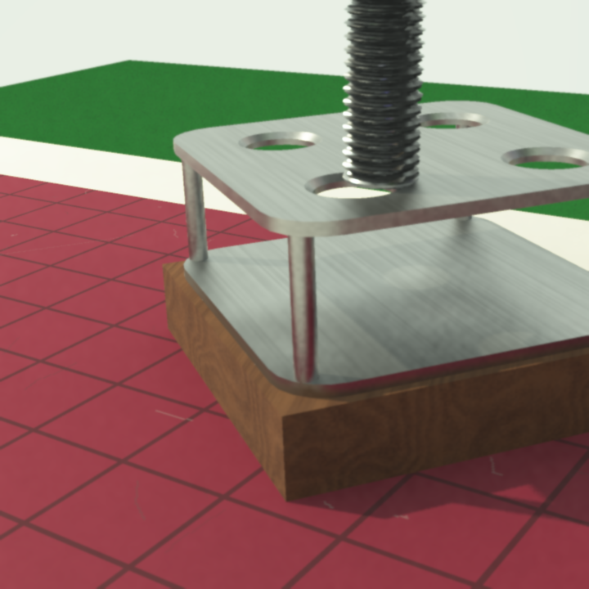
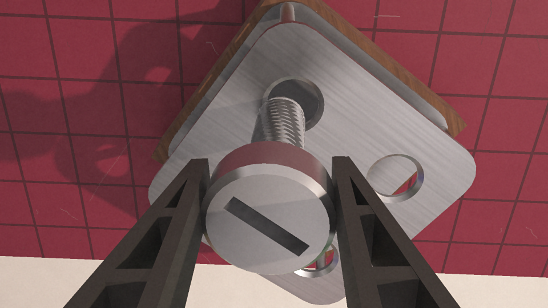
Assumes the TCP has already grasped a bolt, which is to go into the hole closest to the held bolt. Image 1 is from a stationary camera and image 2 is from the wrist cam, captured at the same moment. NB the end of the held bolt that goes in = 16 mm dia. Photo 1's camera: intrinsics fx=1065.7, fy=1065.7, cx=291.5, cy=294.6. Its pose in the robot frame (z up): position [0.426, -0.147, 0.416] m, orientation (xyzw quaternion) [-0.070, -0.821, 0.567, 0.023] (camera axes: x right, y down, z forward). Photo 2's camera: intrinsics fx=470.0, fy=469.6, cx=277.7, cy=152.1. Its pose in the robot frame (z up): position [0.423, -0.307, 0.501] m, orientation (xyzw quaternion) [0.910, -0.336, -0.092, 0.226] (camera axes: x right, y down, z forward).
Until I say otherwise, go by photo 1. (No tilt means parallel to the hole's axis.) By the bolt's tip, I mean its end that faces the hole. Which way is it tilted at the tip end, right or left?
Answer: left
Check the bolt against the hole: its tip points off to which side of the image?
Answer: Left
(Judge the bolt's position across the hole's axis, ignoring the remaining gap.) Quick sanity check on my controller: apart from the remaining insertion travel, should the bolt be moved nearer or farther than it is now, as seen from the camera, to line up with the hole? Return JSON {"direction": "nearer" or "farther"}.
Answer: {"direction": "nearer"}
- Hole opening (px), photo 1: (354, 184)
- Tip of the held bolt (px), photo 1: (380, 179)
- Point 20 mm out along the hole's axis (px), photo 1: (352, 85)
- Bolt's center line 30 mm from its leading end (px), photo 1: (384, 29)
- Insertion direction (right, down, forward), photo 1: [0.04, 0.93, 0.36]
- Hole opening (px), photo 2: (293, 105)
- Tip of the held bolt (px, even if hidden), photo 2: (281, 118)
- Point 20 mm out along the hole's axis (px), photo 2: (293, 132)
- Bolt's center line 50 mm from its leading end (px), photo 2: (270, 205)
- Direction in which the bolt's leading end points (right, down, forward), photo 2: [0.06, -0.47, 0.88]
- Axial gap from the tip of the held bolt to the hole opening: 0.4 mm
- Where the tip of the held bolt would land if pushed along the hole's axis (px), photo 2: (281, 117)
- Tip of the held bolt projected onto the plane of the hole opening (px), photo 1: (380, 181)
